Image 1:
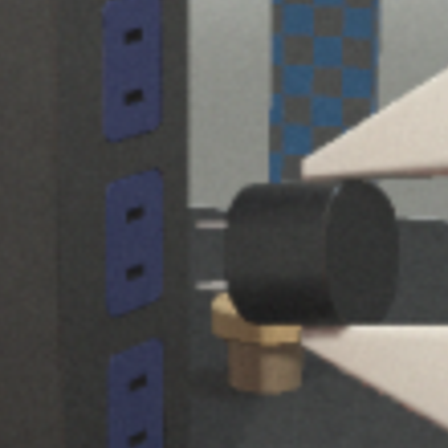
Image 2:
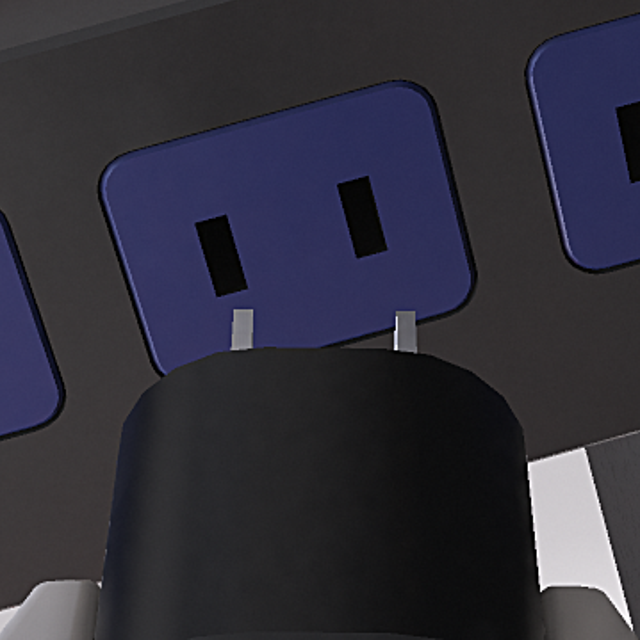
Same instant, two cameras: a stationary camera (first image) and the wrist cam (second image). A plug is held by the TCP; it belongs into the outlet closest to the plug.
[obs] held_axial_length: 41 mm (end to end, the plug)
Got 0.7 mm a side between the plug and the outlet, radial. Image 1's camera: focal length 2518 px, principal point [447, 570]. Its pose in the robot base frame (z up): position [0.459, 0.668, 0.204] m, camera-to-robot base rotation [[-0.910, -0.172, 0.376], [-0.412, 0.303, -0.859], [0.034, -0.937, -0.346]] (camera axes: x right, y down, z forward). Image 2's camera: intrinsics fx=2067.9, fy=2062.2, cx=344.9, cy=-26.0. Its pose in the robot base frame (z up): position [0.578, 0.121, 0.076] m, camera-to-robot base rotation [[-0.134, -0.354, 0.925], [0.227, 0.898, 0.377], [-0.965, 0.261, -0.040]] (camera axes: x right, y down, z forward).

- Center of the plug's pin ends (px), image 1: [205, 256]
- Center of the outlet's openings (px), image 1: [135, 243]
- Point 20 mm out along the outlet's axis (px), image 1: [216, 254]
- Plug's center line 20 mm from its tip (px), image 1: [279, 254]
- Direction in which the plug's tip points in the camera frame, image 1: [-0.83, -0.05, 0.55]
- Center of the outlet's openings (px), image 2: [292, 236]
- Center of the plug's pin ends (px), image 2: [324, 337]
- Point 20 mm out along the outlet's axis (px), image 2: [320, 357]
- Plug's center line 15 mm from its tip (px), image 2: [322, 475]
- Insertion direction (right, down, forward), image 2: [-0.13, -0.35, 0.93]
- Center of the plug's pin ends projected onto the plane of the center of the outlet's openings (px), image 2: [299, 234]
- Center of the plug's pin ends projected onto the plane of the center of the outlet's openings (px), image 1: [135, 246]
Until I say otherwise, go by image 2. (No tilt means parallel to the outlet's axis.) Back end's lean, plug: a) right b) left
b
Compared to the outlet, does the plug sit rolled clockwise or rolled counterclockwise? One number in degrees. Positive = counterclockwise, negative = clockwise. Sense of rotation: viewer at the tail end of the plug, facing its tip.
-13.4
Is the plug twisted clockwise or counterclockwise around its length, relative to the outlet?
Clockwise
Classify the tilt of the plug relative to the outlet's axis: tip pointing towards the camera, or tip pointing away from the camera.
Towards
